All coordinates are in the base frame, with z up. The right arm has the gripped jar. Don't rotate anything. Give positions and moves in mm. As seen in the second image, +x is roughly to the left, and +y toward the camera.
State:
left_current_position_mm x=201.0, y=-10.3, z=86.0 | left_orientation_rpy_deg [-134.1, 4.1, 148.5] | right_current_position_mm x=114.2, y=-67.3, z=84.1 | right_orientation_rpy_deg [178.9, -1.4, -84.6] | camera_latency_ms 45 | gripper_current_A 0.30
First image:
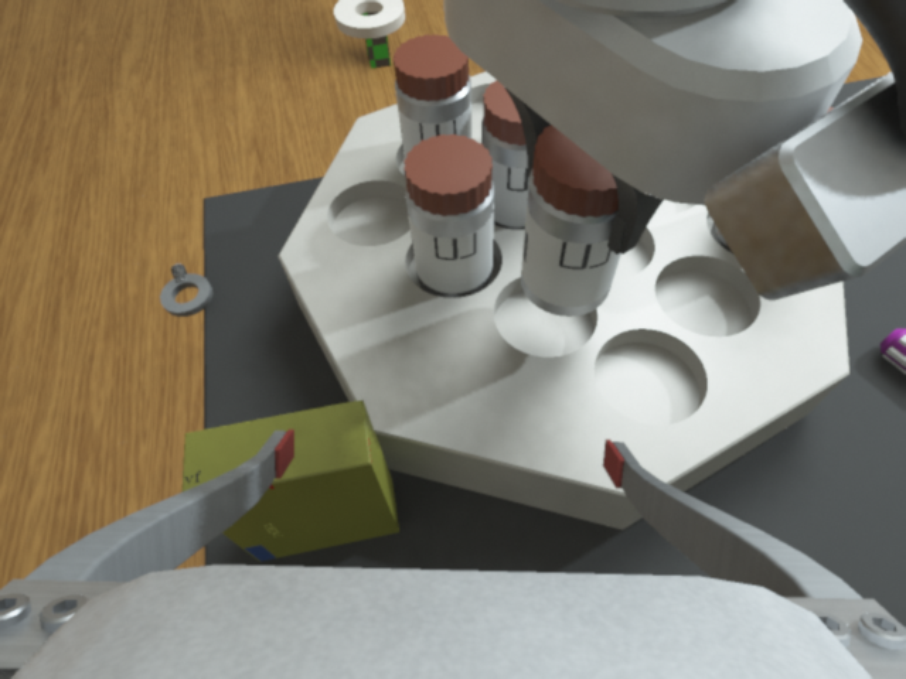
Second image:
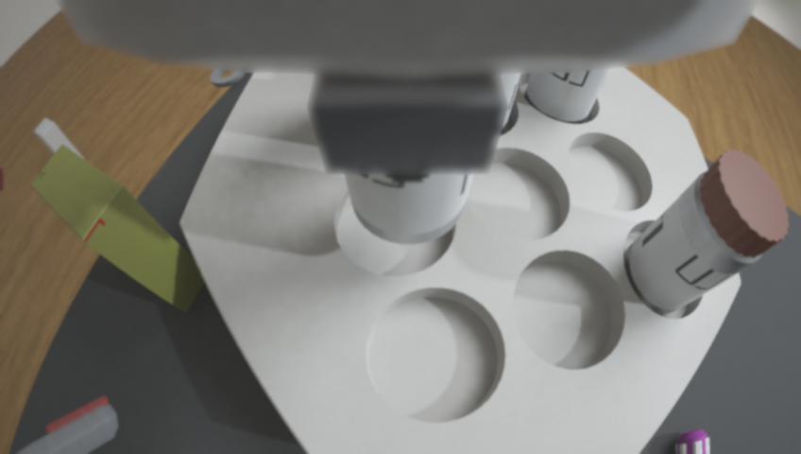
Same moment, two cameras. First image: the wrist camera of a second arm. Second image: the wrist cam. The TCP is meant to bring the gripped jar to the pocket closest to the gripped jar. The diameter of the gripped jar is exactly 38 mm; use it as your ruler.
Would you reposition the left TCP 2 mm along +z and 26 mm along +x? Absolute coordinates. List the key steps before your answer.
Now at x=201.0, y=-10.3, z=86.0
Move by x=26.0, y=0.0, z=2.0
x: 201.0 + 26.0 = 227.0
y: -10.3 + 0.0 = -10.3
z: 86.0 + 2.0 = 88.0
Answer: x=227.0, y=-10.3, z=88.0

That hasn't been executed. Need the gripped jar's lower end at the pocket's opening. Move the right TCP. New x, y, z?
x=119.2, y=-71.0, z=61.0
